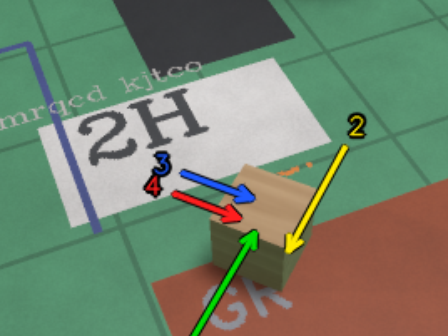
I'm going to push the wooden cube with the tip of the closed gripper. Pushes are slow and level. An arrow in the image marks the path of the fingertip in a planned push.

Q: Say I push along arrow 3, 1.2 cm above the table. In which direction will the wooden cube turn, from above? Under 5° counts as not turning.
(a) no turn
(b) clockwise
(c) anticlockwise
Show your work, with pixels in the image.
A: The push goes from (182, 173) to (251, 198).
In the image, it goes mostly right.
The center of mass is at (263, 228).
The push's line passes above the center of mass.
Pushing right, above the center of mass, turns it clockwise.
Answer: b
